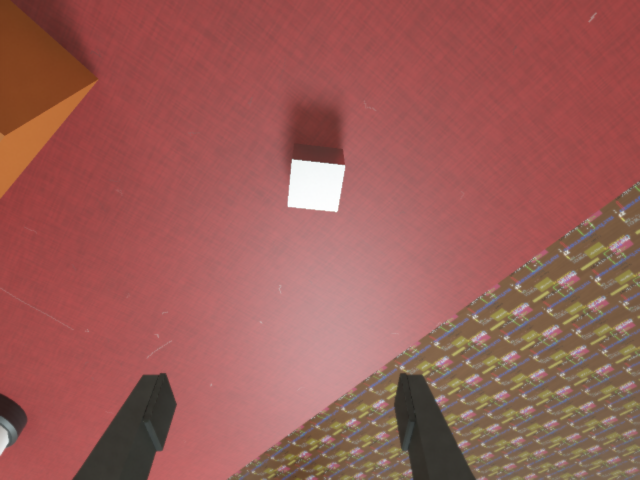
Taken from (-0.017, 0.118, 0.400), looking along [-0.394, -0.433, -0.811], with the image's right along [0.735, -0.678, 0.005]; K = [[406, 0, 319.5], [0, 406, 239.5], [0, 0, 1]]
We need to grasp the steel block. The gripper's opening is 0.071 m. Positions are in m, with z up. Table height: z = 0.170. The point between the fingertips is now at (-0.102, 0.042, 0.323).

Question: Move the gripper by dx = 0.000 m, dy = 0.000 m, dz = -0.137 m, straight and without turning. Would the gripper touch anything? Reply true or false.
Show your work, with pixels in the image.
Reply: Path of the gripper's tip: (284, 388) to (299, 183)
Height above the table: 0.153 m to 0.016 m
Nothing is in the way.
Answer: false

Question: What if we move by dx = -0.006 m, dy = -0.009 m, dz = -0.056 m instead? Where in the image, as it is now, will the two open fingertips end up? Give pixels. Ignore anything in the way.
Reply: (217, 291) and (377, 291)

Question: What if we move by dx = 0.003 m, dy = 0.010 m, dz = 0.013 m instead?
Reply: (135, 410) and (390, 410)
